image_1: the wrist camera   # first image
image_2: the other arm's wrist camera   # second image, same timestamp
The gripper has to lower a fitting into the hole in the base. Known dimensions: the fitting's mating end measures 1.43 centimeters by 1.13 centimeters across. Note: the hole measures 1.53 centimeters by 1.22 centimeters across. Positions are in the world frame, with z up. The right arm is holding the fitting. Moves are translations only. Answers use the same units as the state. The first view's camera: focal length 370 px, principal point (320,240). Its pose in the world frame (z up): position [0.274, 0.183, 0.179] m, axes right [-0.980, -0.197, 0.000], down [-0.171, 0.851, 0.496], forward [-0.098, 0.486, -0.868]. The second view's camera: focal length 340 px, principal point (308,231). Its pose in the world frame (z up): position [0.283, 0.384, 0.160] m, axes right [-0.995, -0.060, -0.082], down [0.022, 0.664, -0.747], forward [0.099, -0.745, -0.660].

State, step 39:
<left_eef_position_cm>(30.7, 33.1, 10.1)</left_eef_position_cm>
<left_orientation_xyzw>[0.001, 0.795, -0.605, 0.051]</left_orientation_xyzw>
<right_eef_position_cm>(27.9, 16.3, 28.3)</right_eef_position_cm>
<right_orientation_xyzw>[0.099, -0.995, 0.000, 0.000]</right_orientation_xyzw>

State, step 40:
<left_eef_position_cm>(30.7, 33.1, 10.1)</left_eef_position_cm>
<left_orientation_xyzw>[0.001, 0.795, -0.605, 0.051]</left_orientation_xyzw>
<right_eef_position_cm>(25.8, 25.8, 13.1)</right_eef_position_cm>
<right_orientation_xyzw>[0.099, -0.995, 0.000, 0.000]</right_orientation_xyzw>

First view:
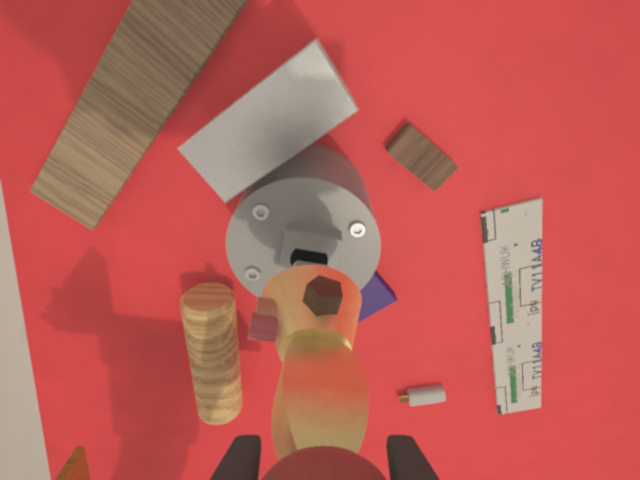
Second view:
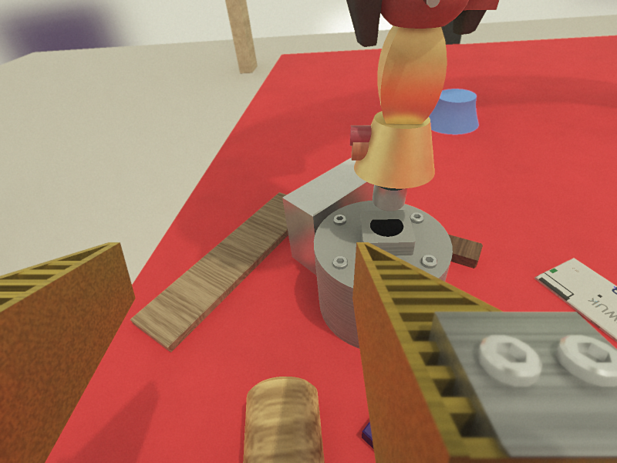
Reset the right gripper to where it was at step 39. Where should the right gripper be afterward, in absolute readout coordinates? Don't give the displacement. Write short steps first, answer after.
Now at (25.8, 25.8, 13.1)
Move by (2.1, -9.5, 15.2)
x: 25.8 + 2.1 = 27.9
y: 25.8 - 9.5 = 16.3
z: 13.1 + 15.2 = 28.3
=> (27.9, 16.3, 28.3)
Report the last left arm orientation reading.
[0.001, 0.795, -0.605, 0.051]
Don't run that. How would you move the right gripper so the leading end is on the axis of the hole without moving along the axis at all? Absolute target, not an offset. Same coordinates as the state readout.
(25.8, 26.1, 13.1)
